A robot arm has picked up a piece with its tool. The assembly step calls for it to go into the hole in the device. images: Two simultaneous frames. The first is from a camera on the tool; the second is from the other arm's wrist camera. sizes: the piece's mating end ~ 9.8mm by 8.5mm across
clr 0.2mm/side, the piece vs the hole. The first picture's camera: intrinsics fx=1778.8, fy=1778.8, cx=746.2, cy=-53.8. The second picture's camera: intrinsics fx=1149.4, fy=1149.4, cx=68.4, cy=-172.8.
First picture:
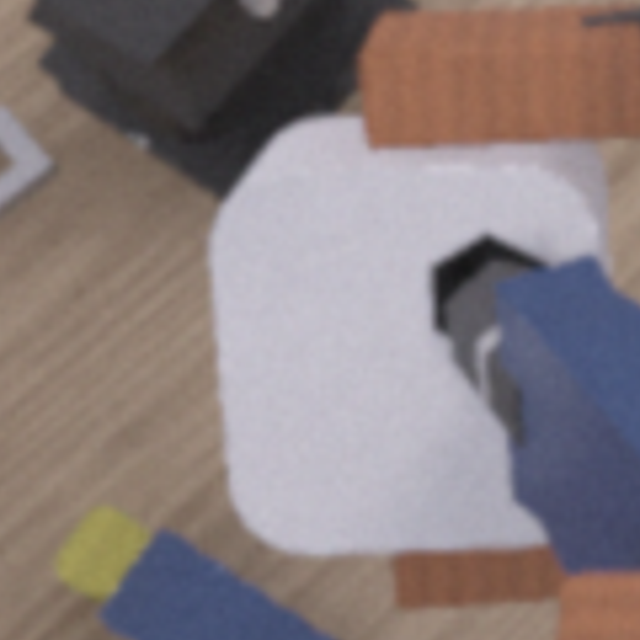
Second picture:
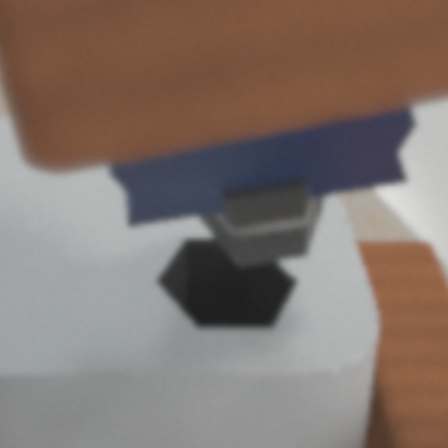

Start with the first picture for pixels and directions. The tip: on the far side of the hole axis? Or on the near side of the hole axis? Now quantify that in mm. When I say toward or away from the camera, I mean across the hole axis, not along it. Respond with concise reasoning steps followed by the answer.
The first picture: tip at (497, 313), hole at (490, 296)
The second picture: tip at (261, 207), hole at (227, 281)
Let g be the gap along the axis, d the offset away from the first picture's camera, and s the offset to the right in the first picture
s ≈ 0.9 mm
In the first picture it looks 1.1 mm out along the axis: 0.38 g + 0.92 d - 0.01 s = 1.1
In the second picture it looks 5.4 mm out along the axis: 0.74 g + 0.07 d - 0.67 s = 5.4
Solving: g = 8.3 mm, d = -2.2 mm
Final answer: 2.2 mm to the near side
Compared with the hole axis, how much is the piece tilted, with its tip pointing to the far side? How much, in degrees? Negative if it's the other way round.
-2
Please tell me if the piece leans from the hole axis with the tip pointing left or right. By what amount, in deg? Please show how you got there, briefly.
Tip at (497, 313)
20 mm back along its center line: (616, 453)
If it were straight, that would be at (468, 431)
The difference has a component of 150.3 px right
At about 14.96 px/mm, that's 150.3 / 14.96 = 10.0 mm
Its tail end leans asin(10.0 / 20) = 30° that way, so its tip points left
Final answer: 30° left
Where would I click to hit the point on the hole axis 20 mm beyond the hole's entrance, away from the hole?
(462, 404)
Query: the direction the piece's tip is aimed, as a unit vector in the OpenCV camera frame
[-0.51, -0.31, 0.80]
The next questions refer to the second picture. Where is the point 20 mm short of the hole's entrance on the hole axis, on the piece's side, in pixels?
(240, 59)
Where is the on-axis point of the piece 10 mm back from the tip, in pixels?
(255, 149)
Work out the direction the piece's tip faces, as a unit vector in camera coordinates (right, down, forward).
[0.17, 0.64, 0.75]
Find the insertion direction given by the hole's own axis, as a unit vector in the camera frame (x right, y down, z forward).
[0.00, 0.93, 0.36]
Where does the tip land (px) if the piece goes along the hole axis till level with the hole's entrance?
(254, 295)
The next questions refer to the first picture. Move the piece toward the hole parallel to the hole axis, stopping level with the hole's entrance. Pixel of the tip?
(507, 273)
